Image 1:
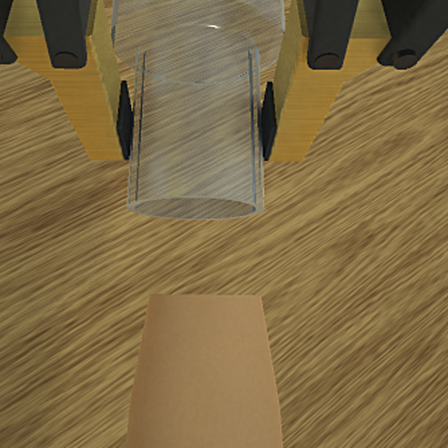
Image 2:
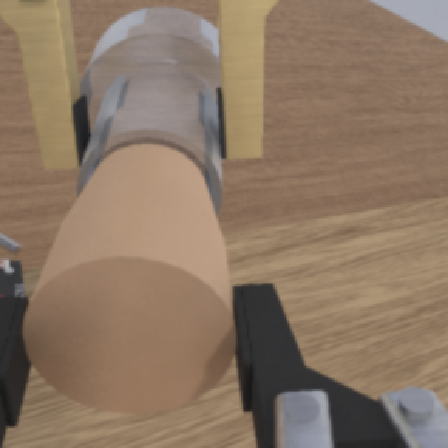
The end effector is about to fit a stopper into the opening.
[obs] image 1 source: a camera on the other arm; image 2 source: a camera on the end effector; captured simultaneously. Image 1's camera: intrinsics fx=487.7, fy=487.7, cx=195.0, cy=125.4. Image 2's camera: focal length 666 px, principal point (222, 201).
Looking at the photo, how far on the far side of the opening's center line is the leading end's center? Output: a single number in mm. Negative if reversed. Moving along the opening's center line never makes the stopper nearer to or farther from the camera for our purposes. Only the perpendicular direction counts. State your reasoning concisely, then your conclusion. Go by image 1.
Image 1: leading end at (205, 294), opening at (195, 209)
Image 2: leading end at (149, 196), opening at (150, 195)
Let g be the gap along the axis, d the offset away from image 1's camera, and s the offset to the right in image 1
s ≈ 2.7 mm
In image 1 it looks 19.6 mm out along the axis: 0.99 g + 0.17 d = 19.6
In image 2 it looks 0.2 mm out along the axis: 0.52 g + 0.83 d - 0.19 s = 0.2
Solving: g = 22.0 mm, d = -12.9 mm
So: -12.9

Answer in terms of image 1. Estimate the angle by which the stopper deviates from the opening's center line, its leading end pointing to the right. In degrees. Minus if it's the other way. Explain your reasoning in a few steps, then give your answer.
Leading end at (205, 294)
30 mm back along its center line: (204, 443)
If it were straight, that would be at (204, 444)
The difference has a component of 0.1 px to the right
At about 4.7 px/mm, that's 0.1 / 4.7 = 0.0 mm
Its back end leans asin(0.0 / 30) = 0° that way
So: 0

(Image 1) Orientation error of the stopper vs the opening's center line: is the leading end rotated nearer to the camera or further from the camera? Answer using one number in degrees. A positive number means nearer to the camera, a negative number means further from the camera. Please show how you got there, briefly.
If it were straight, the stopper would be seen about 89° from end-on
It's seen about 90° from end-on
Its back end leans 90 - 89 = 1° further from the camera, so its leading end points nearer to the camera
So: 1

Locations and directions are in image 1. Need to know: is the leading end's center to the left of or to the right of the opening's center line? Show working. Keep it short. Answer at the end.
Leading end at (205, 294), opening at (195, 209)
Gap along the axis ≈ 22.1 mm
Pushed straight in, it lands at (205, 200)
Its miss has a component of 10.3 px to the right
Scale that way ≈ 3.83 px/mm
Offset = 10.3 / 3.83 = 2.7 mm
So: Right
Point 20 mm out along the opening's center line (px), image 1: (194, 286)
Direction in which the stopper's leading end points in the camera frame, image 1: [0.01, -0.94, 0.33]
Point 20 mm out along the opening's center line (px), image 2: (144, 239)
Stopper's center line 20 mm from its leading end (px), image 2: (142, 250)
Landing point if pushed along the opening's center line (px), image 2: (155, 150)
